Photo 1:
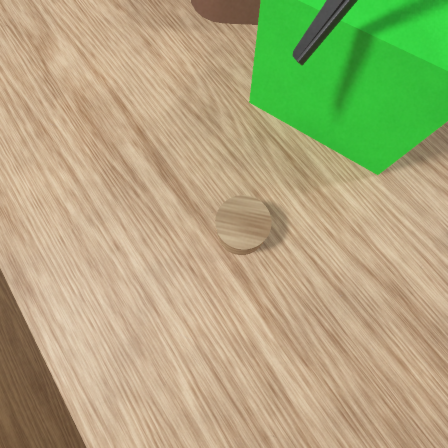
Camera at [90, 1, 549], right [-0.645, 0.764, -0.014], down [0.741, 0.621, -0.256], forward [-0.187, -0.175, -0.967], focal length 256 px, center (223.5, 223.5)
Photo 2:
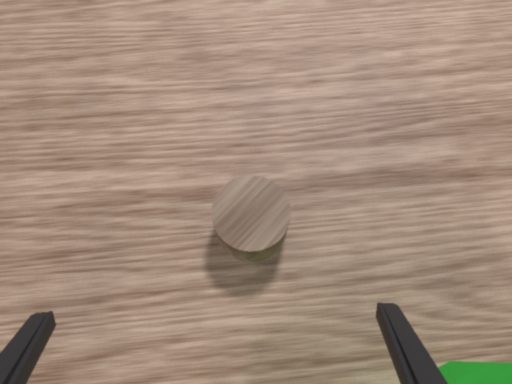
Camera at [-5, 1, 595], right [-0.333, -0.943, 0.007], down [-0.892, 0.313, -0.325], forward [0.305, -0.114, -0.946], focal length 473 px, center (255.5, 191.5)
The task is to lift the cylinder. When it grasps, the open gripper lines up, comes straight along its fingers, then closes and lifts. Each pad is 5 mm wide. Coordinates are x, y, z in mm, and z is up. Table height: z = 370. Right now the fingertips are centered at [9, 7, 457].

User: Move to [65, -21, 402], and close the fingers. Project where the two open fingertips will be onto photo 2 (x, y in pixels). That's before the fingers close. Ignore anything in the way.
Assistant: [141, 180] and [350, 175]

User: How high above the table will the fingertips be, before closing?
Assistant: 32 mm

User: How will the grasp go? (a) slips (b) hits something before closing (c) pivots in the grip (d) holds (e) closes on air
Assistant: e

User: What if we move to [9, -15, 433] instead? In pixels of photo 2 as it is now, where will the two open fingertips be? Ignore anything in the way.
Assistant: [147, 300] and [417, 293]

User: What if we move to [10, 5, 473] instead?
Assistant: [34, 309] and [397, 299]
